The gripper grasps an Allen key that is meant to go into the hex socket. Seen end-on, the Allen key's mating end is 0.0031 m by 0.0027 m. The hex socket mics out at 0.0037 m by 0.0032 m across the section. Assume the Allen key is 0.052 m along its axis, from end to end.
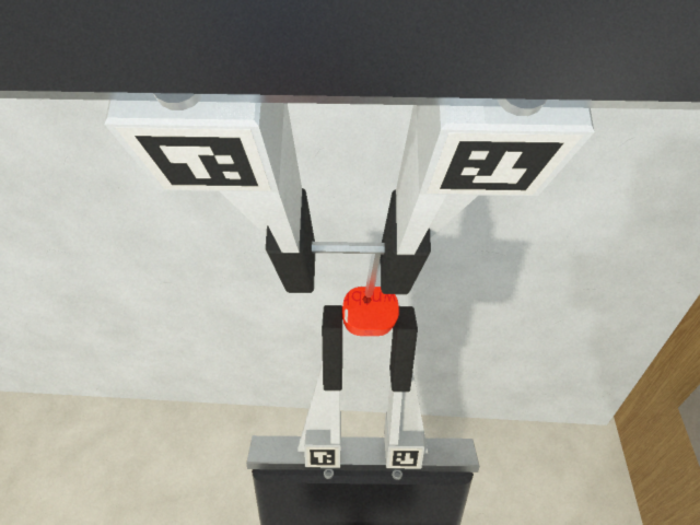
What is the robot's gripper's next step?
It's lined up and straight, so push it straight in.

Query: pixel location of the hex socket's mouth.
(367, 299)

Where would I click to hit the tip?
(368, 293)

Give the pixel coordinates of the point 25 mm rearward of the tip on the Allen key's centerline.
(372, 274)

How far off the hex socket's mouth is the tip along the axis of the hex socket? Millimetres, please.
Hard to tell from nearly end-on: probably 0 to 17 mm. A side view would settle it.

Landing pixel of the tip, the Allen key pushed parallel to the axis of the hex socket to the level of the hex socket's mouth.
(367, 299)

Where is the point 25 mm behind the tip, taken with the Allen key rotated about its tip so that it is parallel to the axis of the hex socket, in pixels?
(372, 274)

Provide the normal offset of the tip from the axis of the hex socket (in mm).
0
